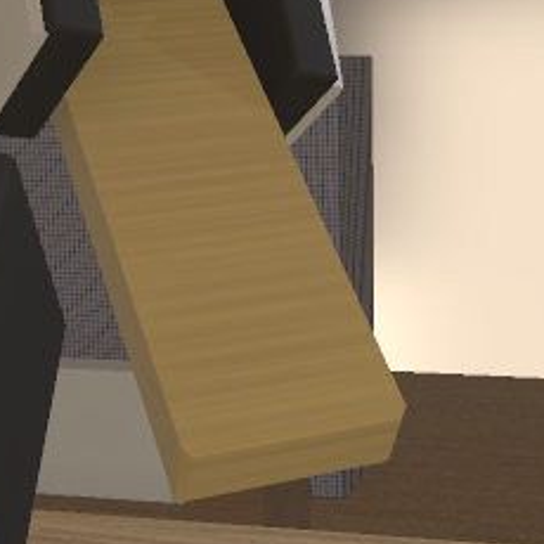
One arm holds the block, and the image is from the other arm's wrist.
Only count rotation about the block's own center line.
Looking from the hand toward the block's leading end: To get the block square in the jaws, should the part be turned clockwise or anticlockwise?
anticlockwise
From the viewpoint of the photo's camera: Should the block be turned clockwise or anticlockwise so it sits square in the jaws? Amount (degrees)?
clockwise, 18°
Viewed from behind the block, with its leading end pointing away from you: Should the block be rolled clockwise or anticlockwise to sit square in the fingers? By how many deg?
anticlockwise, 18°
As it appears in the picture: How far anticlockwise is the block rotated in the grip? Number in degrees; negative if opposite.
+18
